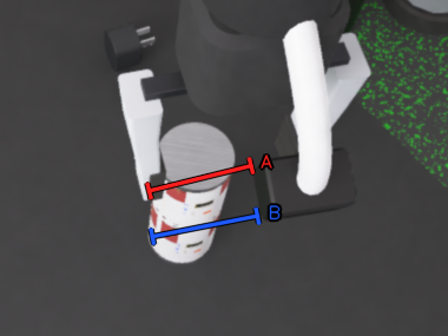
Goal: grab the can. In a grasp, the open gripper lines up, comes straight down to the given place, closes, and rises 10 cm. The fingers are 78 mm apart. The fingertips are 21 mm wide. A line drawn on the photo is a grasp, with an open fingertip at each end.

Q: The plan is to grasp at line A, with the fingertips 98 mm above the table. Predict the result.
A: It's held firmly, and lifts cleanly.
